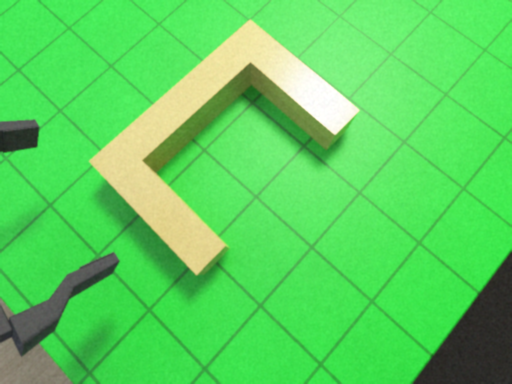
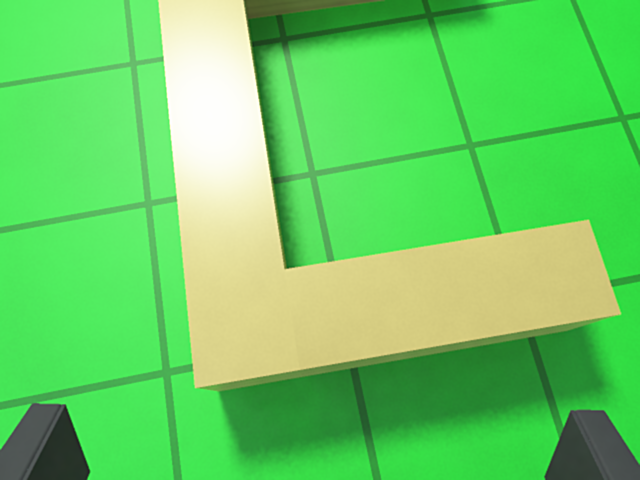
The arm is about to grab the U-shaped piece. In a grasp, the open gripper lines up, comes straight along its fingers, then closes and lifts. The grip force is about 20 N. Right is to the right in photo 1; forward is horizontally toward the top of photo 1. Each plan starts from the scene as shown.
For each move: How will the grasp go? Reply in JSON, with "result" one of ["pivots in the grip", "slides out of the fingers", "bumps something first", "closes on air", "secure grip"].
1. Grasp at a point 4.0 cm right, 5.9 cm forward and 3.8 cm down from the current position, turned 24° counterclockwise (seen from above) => {"result": "secure grip"}
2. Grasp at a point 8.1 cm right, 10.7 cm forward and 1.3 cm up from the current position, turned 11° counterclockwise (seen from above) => {"result": "closes on air"}
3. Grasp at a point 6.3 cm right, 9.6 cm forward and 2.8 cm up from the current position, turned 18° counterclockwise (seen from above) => {"result": "closes on air"}
